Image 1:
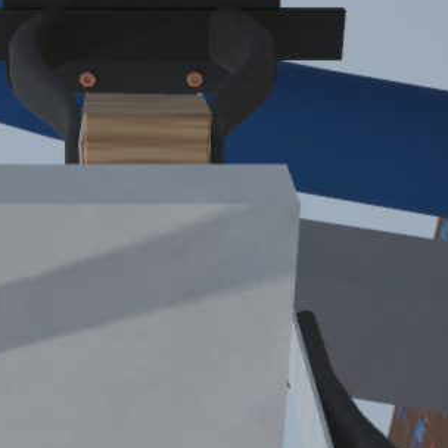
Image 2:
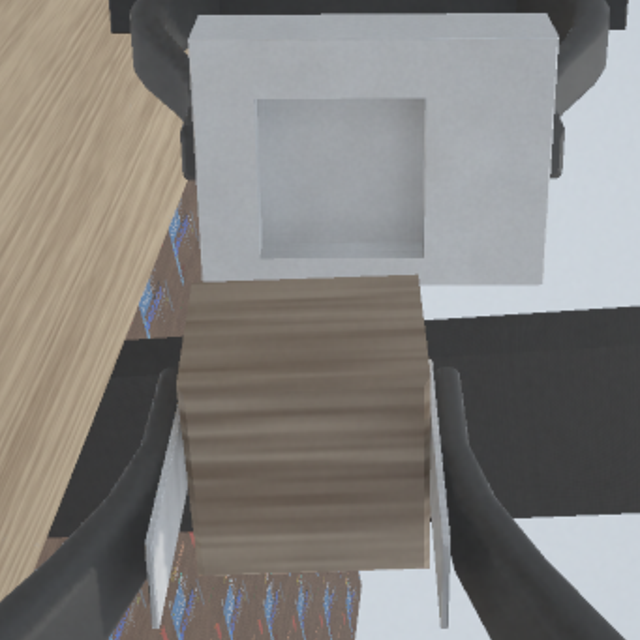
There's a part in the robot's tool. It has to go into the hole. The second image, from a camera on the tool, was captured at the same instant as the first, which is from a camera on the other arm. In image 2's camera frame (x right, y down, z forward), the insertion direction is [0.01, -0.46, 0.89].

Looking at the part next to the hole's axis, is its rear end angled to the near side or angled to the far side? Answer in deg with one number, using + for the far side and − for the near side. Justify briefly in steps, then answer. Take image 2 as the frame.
If it were straight, the part would be seen about 27° from end-on
It's seen about 34° from end-on
Its rear end leans 34 - 27 = 7° to the far side, so its leading end points to the near side
Answer: 7
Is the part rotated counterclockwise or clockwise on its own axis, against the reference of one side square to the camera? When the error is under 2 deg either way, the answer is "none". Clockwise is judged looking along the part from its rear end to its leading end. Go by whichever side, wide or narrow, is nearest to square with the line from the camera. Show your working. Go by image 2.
Across its leading end, its midline runs from (208, 372) to (412, 365)
Square to the camera, that would run from (207, 368) to (411, 370)
So it's rolled about 3° counterclockwise
Answer: counterclockwise
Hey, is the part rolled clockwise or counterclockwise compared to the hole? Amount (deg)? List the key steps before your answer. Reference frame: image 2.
Across its leading end, its midline runs from (208, 372) to (412, 365)
Matched to the hole, that would run from (207, 370) to (412, 367)
So it's rolled about 1° counterclockwise
Answer: 1 deg counterclockwise
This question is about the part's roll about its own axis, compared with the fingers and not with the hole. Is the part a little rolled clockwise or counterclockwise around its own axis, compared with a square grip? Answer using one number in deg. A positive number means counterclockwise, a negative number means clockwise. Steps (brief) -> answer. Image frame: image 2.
Across its leading end, its midline runs from (208, 372) to (412, 365)
Square in the fingers, that would run from (207, 370) to (412, 367)
So it's rolled about 1° counterclockwise
Answer: 1
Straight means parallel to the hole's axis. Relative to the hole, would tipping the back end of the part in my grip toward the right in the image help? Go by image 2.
No
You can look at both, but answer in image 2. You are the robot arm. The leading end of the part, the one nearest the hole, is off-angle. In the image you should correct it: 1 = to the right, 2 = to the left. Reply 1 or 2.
1
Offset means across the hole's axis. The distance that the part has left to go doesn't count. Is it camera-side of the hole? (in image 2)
No.
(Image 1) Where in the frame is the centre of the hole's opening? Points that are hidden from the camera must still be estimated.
(130, 300)
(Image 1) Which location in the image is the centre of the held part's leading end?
(146, 176)
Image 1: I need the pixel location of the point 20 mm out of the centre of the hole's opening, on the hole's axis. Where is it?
(130, 248)
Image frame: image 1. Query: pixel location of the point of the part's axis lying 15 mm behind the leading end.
(143, 159)
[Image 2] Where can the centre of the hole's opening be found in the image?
(340, 180)
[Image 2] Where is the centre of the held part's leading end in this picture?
(310, 369)
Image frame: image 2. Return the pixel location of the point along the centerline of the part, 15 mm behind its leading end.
(309, 442)
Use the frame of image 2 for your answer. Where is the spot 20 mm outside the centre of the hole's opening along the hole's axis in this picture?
(339, 226)
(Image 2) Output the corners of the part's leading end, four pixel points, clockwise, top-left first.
(199, 284), (411, 277), (412, 447), (216, 453)
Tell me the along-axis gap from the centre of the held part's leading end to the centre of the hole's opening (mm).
61.5
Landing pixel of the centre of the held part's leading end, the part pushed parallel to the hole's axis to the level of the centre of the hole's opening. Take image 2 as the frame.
(321, 192)
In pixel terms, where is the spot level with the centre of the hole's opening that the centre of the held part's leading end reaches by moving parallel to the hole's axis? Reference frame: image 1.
(149, 312)
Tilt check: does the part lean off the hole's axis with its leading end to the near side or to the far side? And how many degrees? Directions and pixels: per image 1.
6 deg to the near side
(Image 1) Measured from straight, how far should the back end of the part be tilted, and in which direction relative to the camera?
6°, toward the camera
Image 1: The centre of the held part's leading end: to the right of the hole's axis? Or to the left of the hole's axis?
right
